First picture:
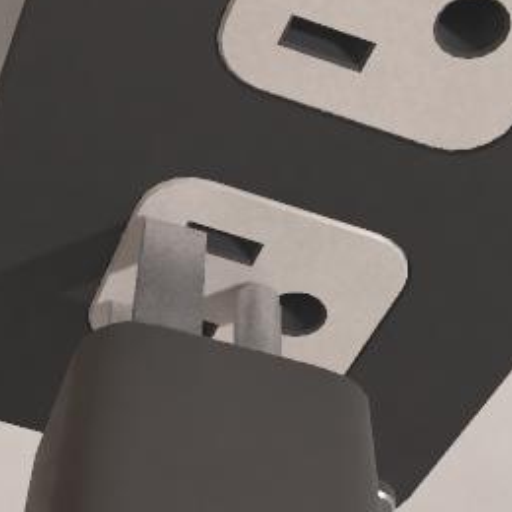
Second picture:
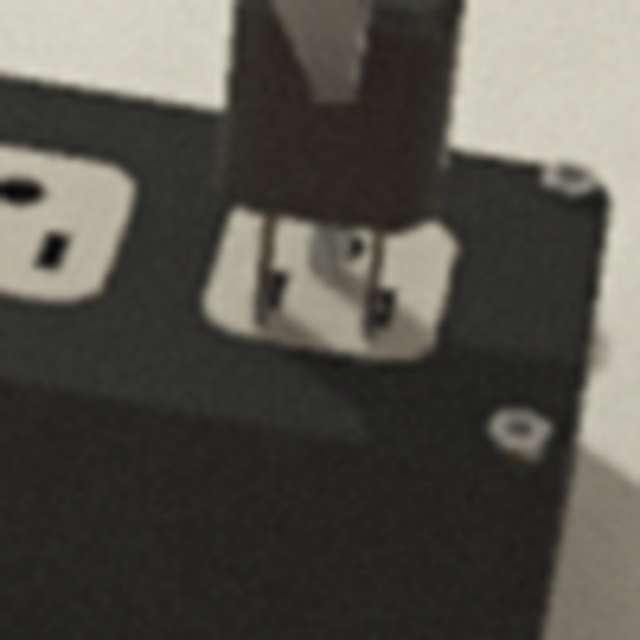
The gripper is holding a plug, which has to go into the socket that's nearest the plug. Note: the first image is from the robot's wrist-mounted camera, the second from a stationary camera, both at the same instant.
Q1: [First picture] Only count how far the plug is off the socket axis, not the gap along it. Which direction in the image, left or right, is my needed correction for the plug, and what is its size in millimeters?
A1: Right, 4 mm
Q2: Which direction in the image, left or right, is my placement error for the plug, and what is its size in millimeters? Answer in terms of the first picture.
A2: Left, 4 mm
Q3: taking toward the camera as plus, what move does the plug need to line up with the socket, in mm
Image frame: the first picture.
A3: -2 mm
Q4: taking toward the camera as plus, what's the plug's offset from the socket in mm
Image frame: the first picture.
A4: +2 mm
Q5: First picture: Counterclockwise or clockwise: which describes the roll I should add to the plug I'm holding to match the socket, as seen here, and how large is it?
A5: Clockwise, 3°.
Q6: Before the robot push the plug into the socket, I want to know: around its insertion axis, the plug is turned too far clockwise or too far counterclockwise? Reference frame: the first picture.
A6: Too far counterclockwise
